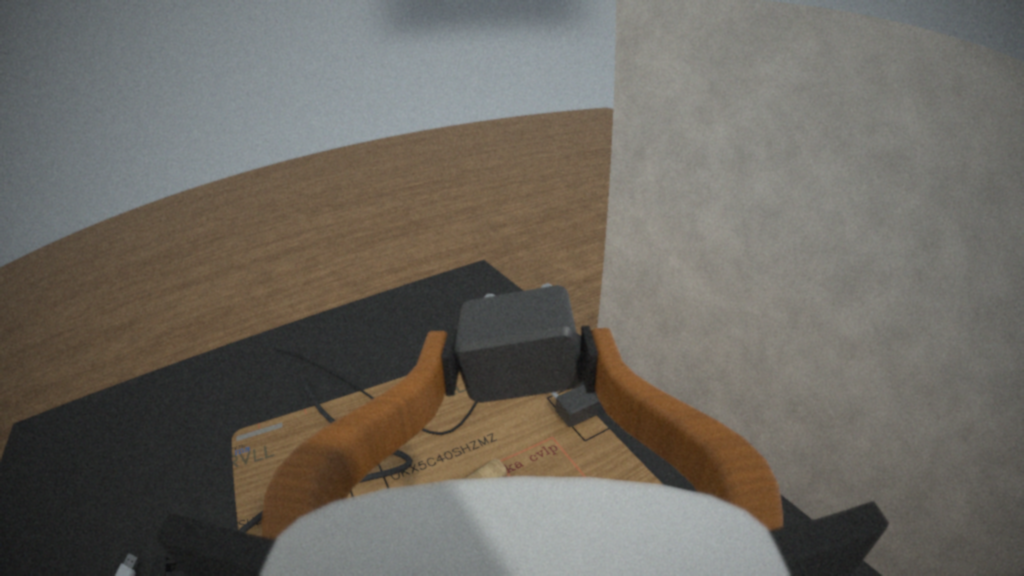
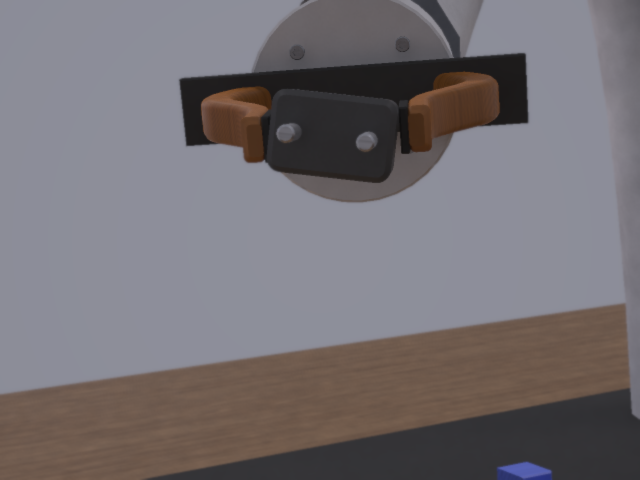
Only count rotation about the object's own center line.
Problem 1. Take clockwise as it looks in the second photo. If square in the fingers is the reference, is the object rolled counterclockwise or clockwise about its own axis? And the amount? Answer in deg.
clockwise, 10 deg

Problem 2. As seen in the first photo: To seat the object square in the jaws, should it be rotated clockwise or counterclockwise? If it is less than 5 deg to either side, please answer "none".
clockwise
